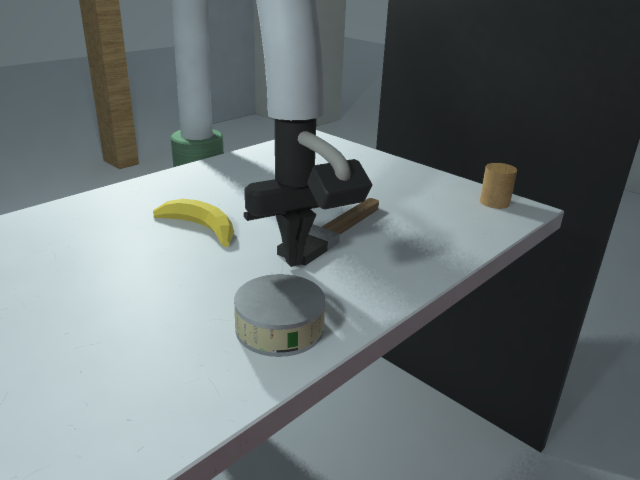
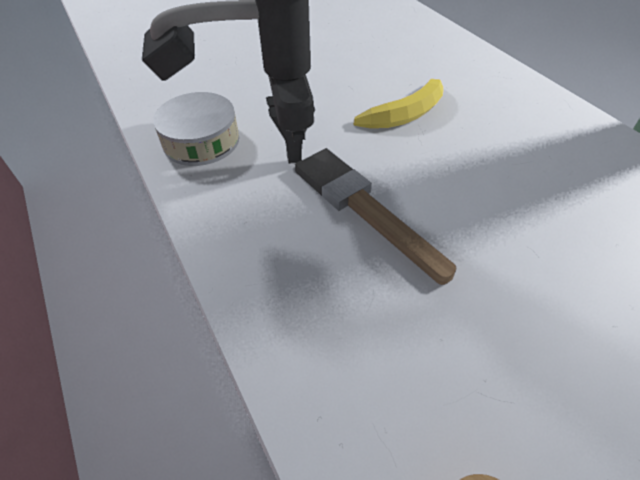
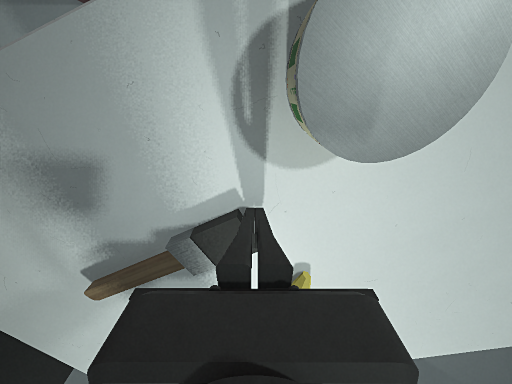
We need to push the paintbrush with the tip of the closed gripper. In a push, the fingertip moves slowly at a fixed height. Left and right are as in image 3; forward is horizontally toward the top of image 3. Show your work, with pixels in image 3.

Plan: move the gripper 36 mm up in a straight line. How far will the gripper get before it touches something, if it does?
Path of the gripper's tip: (254, 214) to (254, 248)
Height above the table: 6 mm to 43 mm
Nothing is in the way.
Answer: All the way
